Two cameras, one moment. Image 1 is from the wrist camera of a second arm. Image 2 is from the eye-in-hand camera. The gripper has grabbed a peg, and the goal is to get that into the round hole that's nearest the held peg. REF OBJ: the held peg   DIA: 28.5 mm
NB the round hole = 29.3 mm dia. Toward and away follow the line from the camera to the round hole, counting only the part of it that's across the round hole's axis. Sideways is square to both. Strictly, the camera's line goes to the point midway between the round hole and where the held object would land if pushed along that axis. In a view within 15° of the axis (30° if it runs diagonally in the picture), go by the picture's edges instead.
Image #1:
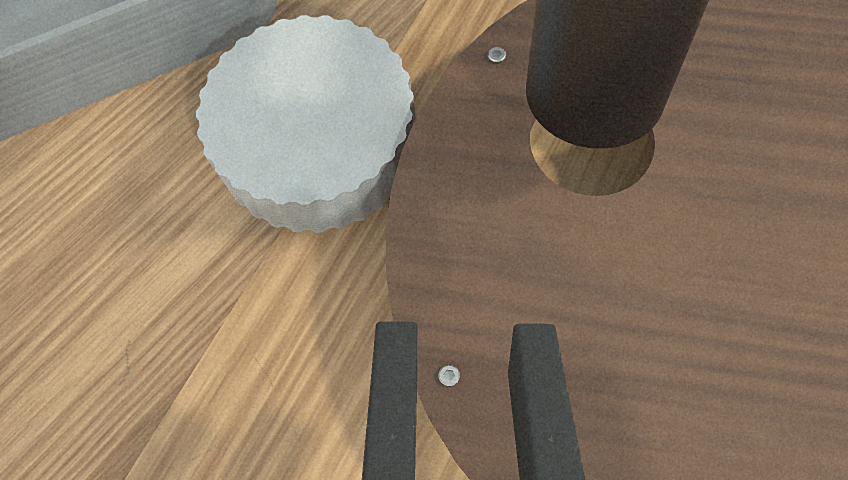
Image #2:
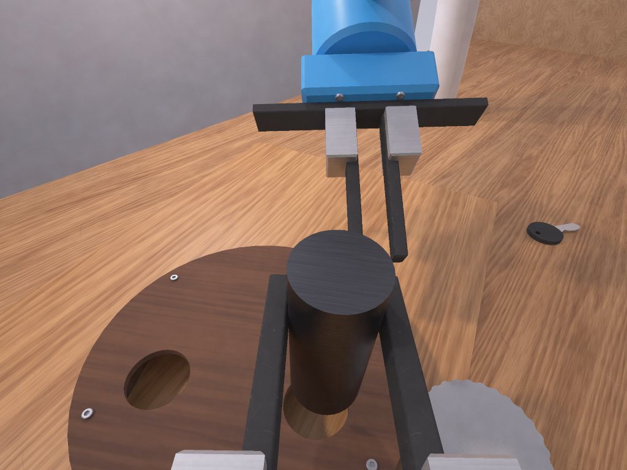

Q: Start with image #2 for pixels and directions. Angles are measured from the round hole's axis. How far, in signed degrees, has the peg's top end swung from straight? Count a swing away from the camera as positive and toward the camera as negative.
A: -5°
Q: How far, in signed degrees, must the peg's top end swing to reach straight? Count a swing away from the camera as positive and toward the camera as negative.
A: +5°
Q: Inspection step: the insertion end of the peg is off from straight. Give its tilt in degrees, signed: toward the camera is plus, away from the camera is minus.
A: -5°
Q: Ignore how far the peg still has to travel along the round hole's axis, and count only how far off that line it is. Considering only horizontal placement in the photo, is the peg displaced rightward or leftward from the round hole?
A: It's displaced rightward.
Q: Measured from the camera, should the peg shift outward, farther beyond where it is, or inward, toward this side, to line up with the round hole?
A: Inward
